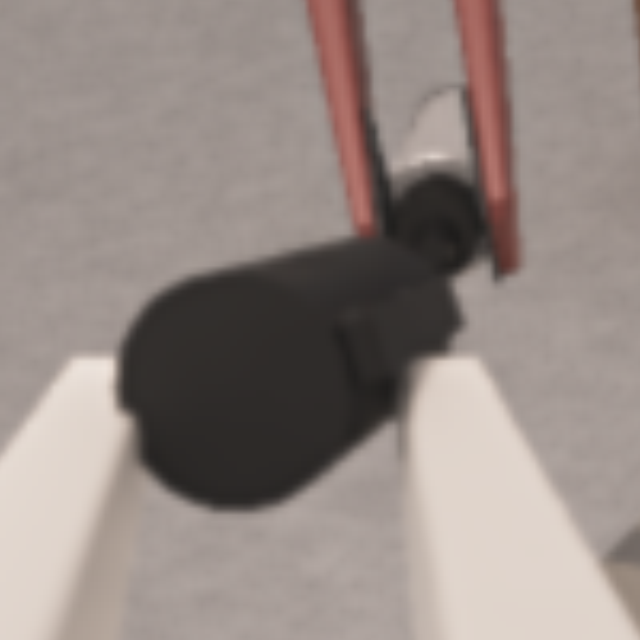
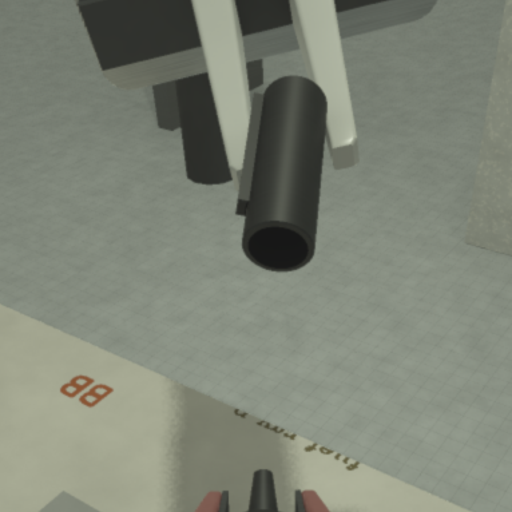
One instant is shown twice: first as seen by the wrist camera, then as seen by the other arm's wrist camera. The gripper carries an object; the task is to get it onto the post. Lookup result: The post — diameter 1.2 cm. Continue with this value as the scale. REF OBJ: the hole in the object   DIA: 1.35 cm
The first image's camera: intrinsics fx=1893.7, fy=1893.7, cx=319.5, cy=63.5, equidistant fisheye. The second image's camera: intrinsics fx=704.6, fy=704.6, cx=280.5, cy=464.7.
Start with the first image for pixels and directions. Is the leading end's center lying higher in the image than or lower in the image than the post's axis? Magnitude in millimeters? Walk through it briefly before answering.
Leading end at (363, 326), post at (432, 253)
Gap along the axis ≈ 55.8 mm
Pushed straight on, it lands at (399, 223)
Its miss has a component of 29.5 px up in the image
Scale that way ≈ 8.32 px/mm
Offset = 29.5 / 8.32 = 3.5 mm
Final answer: higher, 3.5 mm
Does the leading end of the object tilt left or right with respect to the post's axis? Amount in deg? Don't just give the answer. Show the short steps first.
Leading end at (363, 326)
30 mm back along its center line: (283, 366)
If it were straight, that would be at (333, 414)
The difference has a component of 50.1 px left
At about 13.49 px/mm, that's 50.1 / 13.49 = 3.7 mm
Its tail end leans asin(3.7 / 30) = 7° that way, so its leading end points right
Final answer: right, 7 degrees
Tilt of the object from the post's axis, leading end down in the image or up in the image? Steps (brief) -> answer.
Leading end at (363, 326)
30 mm back along its center line: (283, 366)
If it were straight, that would be at (333, 414)
The difference has a component of 46.0 px up in the image
At about 13.06 px/mm, that's 46.0 / 13.06 = 3.5 mm
Its tail end leans asin(3.5 / 30) = 7° that way, so its leading end points down in the image
Final answer: down
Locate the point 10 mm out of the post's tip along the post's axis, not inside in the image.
(429, 269)
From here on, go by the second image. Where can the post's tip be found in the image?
(263, 474)
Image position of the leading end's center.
(278, 248)
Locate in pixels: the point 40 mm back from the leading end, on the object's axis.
(292, 120)
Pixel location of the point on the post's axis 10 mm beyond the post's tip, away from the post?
(263, 429)
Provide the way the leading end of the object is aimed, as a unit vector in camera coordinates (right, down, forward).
[-0.09, 0.91, -0.41]
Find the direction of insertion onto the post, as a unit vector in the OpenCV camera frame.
[0.01, 0.85, -0.53]
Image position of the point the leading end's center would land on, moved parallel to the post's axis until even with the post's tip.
(281, 461)
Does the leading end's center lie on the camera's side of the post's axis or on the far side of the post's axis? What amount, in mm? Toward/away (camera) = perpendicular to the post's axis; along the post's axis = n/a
camera's side, 4.2 mm
